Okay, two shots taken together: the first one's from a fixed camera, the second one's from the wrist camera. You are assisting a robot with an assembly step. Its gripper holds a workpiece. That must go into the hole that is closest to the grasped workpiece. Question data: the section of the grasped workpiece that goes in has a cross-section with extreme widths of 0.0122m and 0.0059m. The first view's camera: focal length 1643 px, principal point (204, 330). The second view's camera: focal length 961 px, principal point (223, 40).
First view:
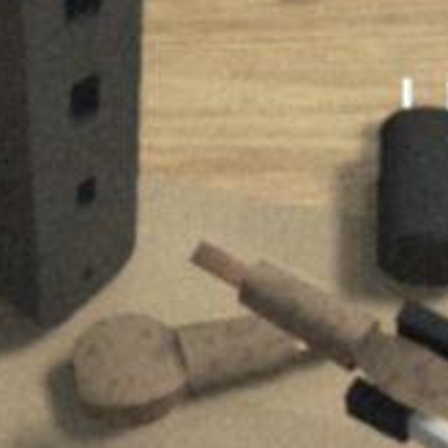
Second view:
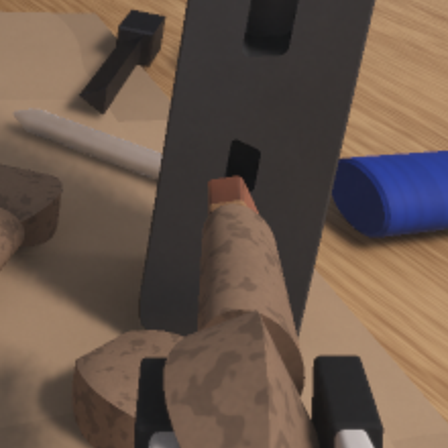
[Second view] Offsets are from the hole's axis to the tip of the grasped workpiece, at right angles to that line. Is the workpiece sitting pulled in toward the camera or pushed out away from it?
Pulled in toward the camera, 11.2 mm.
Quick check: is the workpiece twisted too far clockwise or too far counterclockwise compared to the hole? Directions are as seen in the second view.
counterclockwise
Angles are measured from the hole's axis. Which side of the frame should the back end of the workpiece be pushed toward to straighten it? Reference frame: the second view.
Left
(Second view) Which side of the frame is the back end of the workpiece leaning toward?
Right
